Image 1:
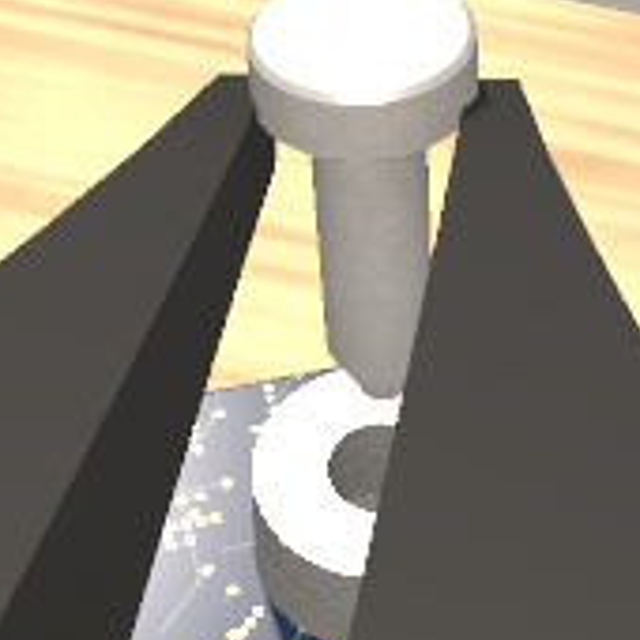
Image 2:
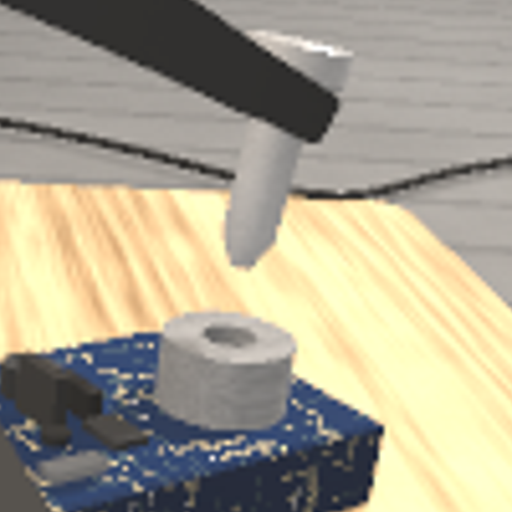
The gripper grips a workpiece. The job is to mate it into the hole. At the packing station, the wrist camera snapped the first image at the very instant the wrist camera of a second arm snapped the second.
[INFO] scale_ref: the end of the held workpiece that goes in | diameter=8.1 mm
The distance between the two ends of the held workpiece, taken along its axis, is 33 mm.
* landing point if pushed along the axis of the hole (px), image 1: (380, 467)
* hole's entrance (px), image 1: (380, 467)
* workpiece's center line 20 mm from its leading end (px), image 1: (371, 181)
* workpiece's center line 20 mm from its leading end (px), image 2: (275, 133)
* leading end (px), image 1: (384, 385)
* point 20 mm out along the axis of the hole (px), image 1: (387, 314)
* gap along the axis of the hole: 11 mm

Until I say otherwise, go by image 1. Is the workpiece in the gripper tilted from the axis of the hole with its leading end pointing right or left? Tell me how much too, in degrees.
5° right
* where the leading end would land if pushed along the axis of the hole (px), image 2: (229, 335)
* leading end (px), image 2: (239, 266)
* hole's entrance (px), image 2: (229, 336)
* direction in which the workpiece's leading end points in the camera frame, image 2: [-0.21, 0.93, 0.31]
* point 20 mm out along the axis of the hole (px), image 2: (248, 209)

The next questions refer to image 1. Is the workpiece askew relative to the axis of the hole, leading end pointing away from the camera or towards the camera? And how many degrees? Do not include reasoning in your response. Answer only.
10° towards
